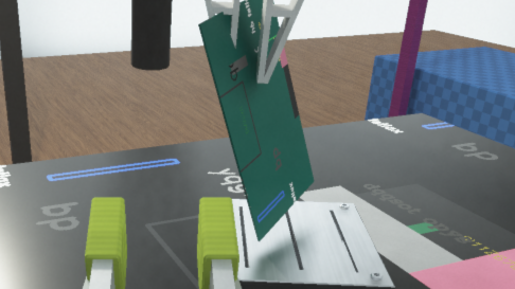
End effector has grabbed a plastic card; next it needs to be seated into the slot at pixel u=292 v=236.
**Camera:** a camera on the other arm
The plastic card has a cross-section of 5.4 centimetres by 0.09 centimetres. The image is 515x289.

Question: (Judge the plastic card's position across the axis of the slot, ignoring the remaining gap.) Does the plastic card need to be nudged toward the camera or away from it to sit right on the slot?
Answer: Toward it
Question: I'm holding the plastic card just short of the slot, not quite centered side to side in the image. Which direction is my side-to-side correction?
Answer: Rightward.
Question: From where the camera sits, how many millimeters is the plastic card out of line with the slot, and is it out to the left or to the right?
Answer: 3.2 mm, to the left
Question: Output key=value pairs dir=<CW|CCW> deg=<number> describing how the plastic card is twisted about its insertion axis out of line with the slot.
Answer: dir=CW deg=32
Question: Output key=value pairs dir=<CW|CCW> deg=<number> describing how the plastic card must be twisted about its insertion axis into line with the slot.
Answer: dir=CCW deg=32
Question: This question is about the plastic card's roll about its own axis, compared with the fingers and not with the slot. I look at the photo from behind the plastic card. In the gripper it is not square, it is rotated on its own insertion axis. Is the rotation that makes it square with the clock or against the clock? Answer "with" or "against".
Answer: against
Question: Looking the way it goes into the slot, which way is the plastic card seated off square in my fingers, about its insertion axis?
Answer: Clockwise
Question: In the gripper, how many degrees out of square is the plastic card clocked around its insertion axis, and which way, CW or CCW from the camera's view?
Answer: 32° CW
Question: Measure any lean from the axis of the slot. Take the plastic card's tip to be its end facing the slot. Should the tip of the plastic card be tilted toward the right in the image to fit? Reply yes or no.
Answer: no
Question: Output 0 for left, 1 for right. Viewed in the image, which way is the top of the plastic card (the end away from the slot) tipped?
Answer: 0
